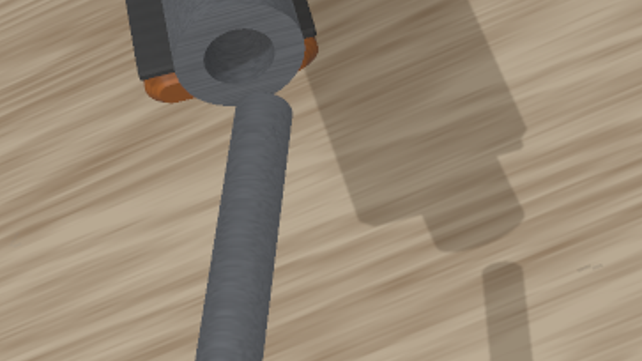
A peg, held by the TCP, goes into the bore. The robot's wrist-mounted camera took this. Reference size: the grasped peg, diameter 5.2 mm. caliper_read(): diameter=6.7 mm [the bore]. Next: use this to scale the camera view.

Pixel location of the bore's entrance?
[239, 56]
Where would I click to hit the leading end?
[264, 108]
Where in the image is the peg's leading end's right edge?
[287, 107]
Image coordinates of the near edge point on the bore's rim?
[232, 30]
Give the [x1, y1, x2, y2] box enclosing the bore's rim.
[203, 28, 274, 84]
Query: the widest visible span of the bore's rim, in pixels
72 px
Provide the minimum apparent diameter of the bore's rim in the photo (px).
54 px
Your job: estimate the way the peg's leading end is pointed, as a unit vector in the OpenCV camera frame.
[0.18, -0.75, 0.63]
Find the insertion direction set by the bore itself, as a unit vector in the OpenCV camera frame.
[-0.08, -0.70, 0.71]
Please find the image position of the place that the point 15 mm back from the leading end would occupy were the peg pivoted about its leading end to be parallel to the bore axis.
[295, 229]
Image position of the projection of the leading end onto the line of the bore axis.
[249, 99]
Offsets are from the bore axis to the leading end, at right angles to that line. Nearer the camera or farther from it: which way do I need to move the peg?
Nearer the camera.
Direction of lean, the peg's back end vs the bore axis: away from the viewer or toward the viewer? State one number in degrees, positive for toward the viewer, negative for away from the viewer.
-1.6
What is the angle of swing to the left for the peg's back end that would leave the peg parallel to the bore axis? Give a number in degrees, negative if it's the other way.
-16.0
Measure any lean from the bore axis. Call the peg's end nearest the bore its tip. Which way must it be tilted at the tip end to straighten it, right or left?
left
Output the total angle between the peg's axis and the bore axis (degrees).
16.1°
